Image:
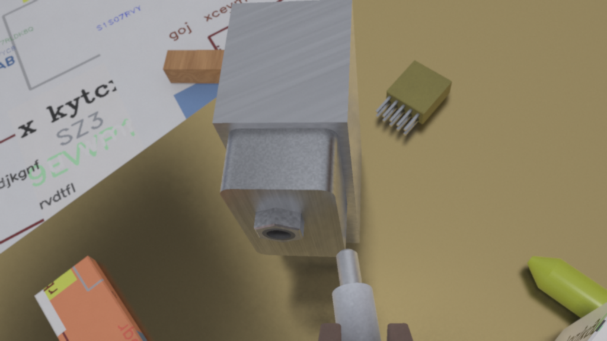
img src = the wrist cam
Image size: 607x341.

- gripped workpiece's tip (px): (346, 252)
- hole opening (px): (278, 234)
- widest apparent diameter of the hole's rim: 25 px
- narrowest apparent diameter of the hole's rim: 8 px
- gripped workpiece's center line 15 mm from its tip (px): (354, 307)
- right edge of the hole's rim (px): (291, 235)
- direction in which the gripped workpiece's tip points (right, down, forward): [-0.08, -0.79, 0.61]
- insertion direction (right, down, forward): [0.07, -0.90, 0.44]
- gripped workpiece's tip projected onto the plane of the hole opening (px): (346, 243)
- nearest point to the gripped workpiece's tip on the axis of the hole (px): (277, 243)

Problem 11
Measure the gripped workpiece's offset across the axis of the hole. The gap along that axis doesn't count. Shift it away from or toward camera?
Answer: Toward

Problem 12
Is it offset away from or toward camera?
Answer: Away

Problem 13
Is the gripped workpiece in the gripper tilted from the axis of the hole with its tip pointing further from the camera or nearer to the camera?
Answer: further

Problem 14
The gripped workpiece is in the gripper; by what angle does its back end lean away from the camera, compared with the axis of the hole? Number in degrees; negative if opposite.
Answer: -12

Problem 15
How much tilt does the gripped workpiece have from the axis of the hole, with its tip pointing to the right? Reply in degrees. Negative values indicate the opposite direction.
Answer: -9
